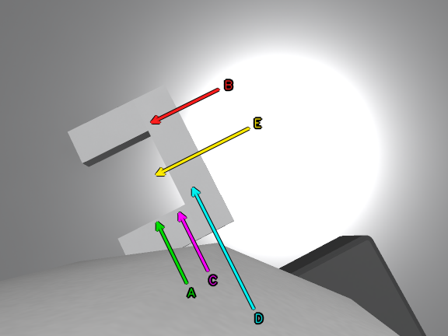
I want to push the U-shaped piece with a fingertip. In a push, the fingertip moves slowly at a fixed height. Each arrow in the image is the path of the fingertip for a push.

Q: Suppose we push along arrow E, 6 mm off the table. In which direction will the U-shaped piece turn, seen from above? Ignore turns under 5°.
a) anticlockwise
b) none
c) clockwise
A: b
